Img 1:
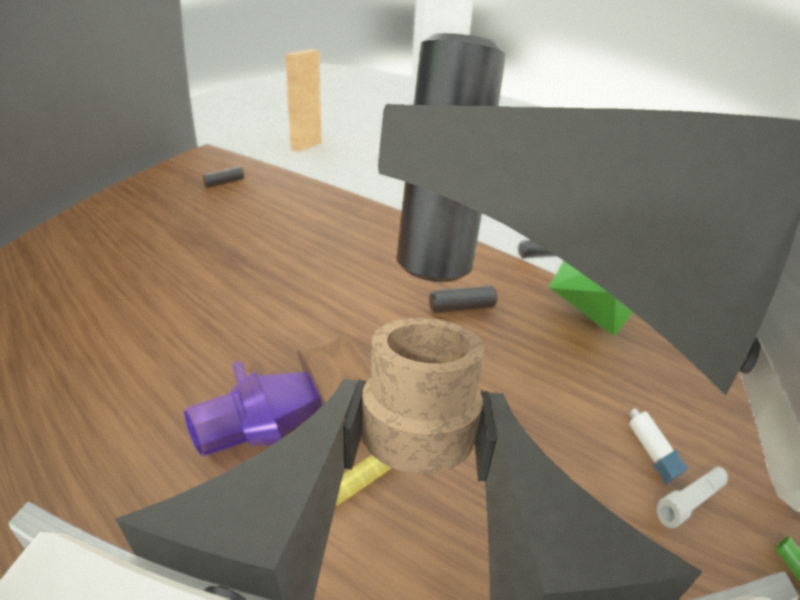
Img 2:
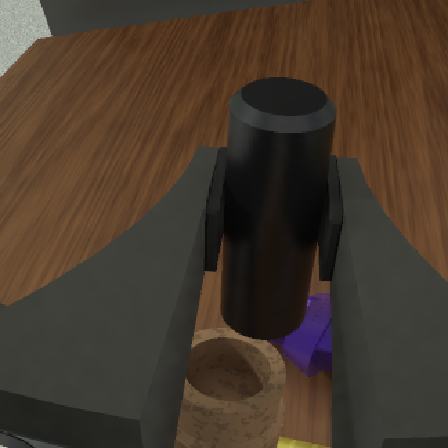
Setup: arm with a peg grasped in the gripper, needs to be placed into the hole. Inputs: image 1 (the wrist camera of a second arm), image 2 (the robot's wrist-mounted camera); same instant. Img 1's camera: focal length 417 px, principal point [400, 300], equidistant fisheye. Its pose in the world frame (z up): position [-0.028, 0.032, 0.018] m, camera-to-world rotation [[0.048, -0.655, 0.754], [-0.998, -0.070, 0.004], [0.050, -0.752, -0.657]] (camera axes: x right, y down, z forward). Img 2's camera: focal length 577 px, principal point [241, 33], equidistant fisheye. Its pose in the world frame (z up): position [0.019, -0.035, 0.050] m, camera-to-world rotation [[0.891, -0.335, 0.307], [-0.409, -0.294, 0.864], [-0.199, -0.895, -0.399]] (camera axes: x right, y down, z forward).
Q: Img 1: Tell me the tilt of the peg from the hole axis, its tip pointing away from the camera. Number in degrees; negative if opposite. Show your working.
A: If it were straight, the peg would be seen about 72° from end-on
It's seen about 68° from end-on
Its tail end leans 72 - 68 = 4° closer to the camera, so its tip points farther from the camera
=> 4
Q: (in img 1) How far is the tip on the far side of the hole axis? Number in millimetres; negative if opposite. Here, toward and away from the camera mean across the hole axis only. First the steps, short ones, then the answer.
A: Img 1: tip at [433, 269], hole at [428, 342]
Img 2: tip at [262, 313], hole at [227, 367]
Let g be the gap along the axis, d the offset away from img 1's camera, and s the offset to the right in img 1
s ≈ -0.4 mm
In img 1 it looks 13.4 mm out along the axis: 0.89 g + 0.46 d = 13.4
In img 2 it looks 4.6 mm across the axis (right is positive): 0.91 d + 0.41 s = 4.6
Solving: g = 12.4 mm, d = 5.2 mm
=> 5.2
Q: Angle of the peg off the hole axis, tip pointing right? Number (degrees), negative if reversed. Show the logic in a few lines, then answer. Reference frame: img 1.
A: Tip at [433, 269]
30 mm back along its center line: [456, 105]
If it were straight, that would be at [446, 104]
The difference has a component of 9.2 px right
At about 5.94 px/mm, that's 9.2 / 5.94 = 1.5 mm
Its tail end leans asin(1.5 / 30) = 3° that way, so its tip points left
=> -3
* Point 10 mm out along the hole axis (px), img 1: [433, 291]
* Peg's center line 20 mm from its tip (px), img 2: [271, 224]
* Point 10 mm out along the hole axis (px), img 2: [232, 330]
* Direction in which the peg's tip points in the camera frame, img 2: [-0.05, 0.94, 0.35]
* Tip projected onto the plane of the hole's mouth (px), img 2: [254, 360]
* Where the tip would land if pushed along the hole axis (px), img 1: [427, 329]
